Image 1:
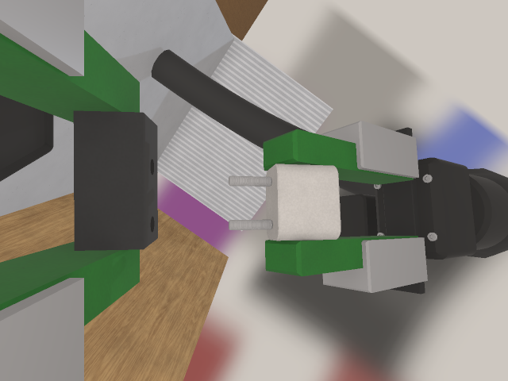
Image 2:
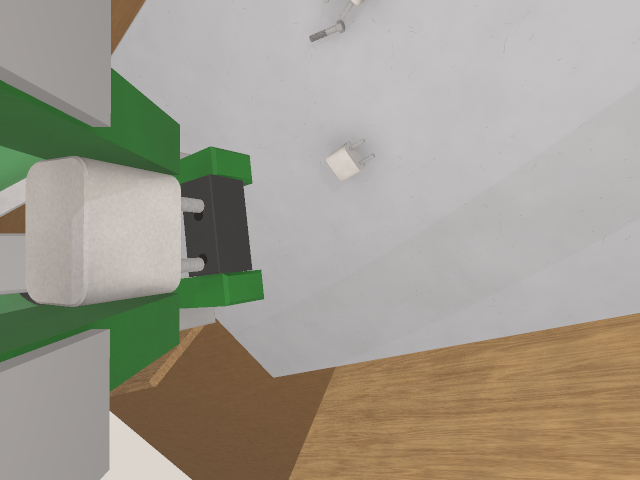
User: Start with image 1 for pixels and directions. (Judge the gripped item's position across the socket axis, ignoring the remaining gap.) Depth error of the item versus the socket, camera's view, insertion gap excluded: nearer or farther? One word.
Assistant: farther
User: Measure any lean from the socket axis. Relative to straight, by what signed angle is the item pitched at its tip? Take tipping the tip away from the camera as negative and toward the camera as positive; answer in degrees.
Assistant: +6°
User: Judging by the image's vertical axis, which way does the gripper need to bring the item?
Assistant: Up
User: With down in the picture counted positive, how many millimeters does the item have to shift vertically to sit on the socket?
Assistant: -2.8 mm
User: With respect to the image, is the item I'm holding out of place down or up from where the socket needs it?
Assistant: down
